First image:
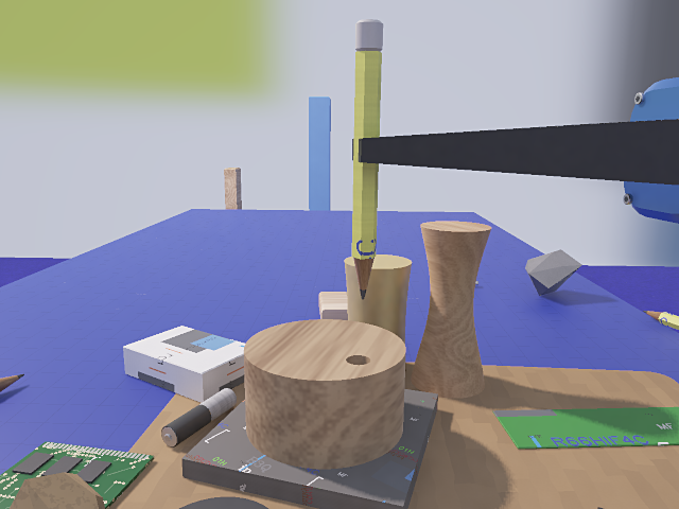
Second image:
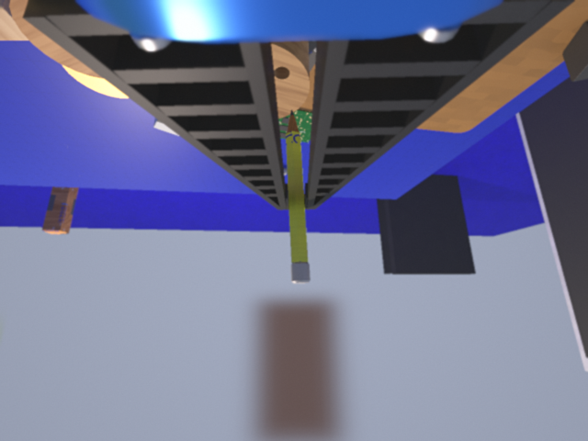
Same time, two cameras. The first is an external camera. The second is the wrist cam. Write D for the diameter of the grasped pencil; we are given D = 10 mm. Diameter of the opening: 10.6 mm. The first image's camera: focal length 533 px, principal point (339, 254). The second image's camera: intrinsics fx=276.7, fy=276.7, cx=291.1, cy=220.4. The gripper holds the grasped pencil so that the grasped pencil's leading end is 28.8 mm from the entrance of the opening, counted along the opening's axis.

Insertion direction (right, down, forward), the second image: [-0.01, -0.96, 0.27]
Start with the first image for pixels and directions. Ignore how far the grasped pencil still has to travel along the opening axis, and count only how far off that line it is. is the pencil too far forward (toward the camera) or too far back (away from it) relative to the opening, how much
too far forward, 6.0 mm
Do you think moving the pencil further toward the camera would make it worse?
Yes
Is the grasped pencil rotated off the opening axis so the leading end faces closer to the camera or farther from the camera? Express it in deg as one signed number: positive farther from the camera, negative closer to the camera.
2
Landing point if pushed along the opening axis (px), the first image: (361, 365)
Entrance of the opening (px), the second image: (281, 73)
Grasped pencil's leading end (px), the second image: (291, 110)
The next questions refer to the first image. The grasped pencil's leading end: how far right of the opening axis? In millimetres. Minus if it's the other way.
1.5
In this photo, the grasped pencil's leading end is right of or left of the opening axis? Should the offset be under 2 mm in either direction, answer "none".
none
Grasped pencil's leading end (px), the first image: (362, 299)
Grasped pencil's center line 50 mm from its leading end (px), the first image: (365, 175)
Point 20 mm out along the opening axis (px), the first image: (358, 315)
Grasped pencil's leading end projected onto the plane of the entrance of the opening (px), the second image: (291, 72)
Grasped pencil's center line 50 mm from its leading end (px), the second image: (295, 184)
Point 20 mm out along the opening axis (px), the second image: (281, 99)
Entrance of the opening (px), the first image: (358, 360)
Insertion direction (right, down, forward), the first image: [-0.01, 0.98, 0.21]
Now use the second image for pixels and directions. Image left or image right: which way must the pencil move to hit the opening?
Image left
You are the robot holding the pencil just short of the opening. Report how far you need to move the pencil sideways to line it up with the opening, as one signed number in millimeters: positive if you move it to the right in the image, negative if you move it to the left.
-6.1 mm
